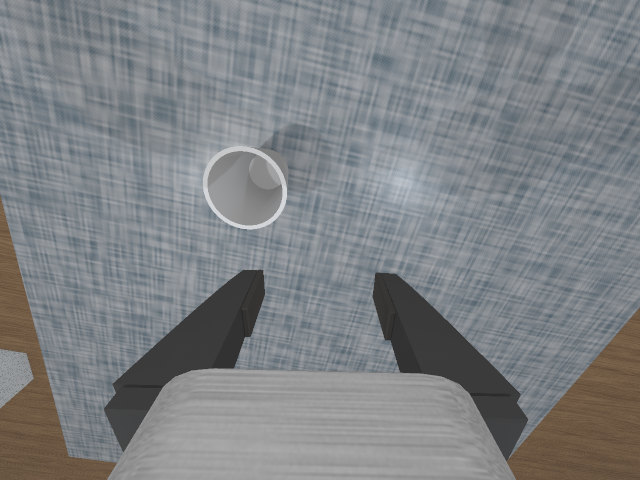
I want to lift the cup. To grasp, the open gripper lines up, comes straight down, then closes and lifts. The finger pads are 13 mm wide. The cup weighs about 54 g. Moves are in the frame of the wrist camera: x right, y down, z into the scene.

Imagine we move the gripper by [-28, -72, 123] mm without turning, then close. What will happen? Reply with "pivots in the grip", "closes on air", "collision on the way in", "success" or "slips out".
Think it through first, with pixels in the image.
Open fingertips: [261, 180] and [315, 182]
Their height above the table: 58 mm
Way in: clear.
The fingers overlap it by 34 mm from their tips.
Width at the pads: 7 mm
Once gripped, the pads press on it about 10° from head-on.
Weight: about 54 g
Center of mass: [258, 178], 29 mm horizontally from the middle of where it's gripped
The pads can hold that.
Answer: success

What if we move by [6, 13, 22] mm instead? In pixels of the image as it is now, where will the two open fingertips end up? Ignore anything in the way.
[284, 300] and [376, 302]

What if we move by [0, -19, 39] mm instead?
[278, 239] and [360, 241]
